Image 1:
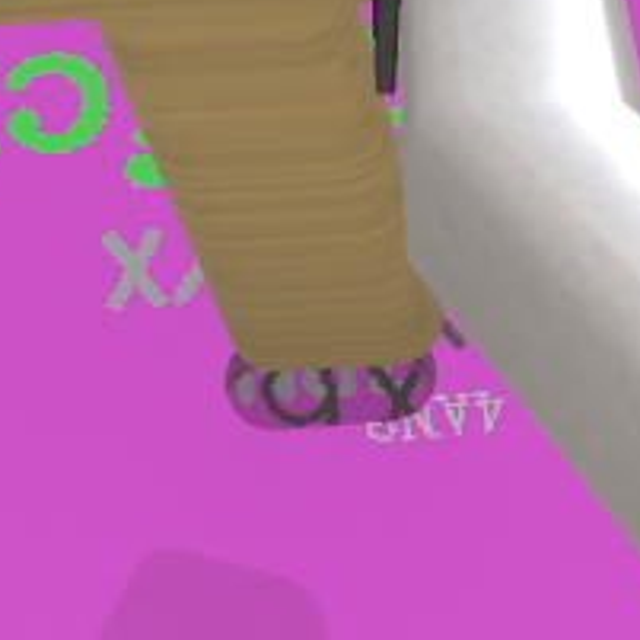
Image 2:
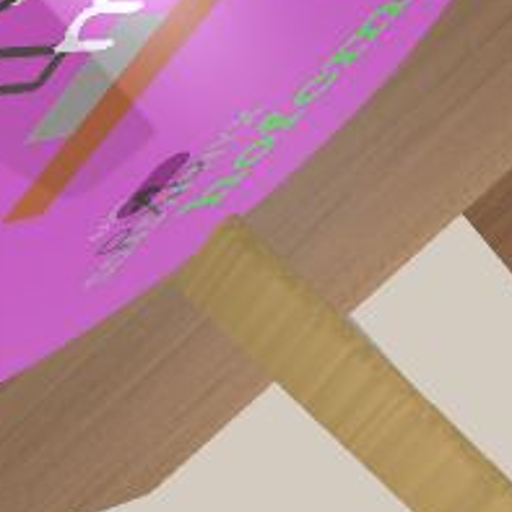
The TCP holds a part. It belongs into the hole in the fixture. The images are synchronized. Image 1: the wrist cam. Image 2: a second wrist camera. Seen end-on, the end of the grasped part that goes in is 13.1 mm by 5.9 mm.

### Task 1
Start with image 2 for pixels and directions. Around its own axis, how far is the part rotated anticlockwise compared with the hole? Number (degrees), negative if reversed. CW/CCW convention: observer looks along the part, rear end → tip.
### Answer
-5
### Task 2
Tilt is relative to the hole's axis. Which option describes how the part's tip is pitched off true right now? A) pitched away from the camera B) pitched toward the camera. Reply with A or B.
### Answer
A
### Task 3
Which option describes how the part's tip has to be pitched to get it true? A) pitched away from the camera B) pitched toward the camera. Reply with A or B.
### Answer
B
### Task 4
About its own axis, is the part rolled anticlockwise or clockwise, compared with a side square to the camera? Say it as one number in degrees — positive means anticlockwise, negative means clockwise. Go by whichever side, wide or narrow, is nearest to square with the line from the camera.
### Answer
29
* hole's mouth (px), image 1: (330, 377)
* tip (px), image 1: (335, 321)
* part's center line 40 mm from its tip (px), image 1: (241, 48)
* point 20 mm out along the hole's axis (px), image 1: (342, 259)
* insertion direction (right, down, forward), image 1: [-0.01, 0.52, 0.86]
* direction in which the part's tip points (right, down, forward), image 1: [0.14, 0.50, 0.85]
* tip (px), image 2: (207, 251)
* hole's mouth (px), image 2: (152, 185)
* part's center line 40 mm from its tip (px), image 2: (439, 475)
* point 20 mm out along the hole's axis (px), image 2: (262, 319)
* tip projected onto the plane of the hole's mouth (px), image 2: (153, 185)
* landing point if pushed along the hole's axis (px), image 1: (330, 375)
